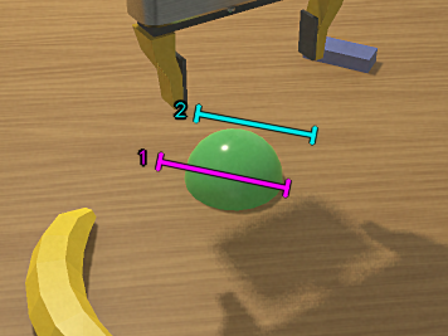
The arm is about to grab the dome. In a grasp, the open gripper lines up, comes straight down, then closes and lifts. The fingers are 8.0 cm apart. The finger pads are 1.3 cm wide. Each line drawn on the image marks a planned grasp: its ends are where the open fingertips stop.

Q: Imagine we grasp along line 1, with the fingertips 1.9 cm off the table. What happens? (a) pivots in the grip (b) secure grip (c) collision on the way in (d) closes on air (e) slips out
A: e
